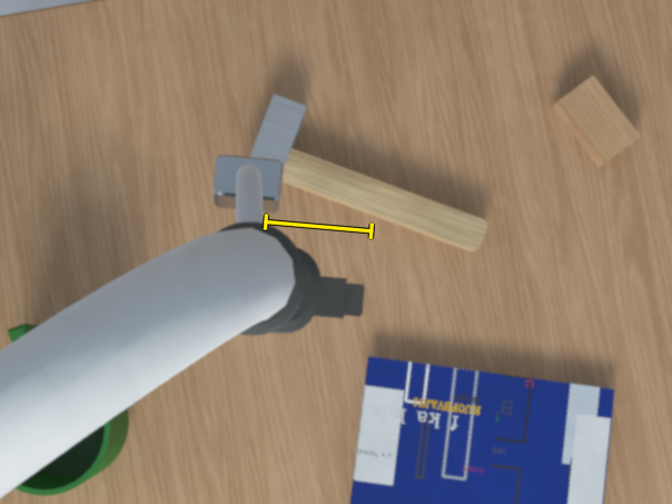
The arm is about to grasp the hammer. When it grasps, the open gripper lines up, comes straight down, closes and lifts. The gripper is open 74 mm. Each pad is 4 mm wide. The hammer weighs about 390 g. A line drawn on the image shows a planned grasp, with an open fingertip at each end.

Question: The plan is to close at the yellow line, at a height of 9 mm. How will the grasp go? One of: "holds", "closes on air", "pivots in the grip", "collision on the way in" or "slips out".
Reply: closes on air
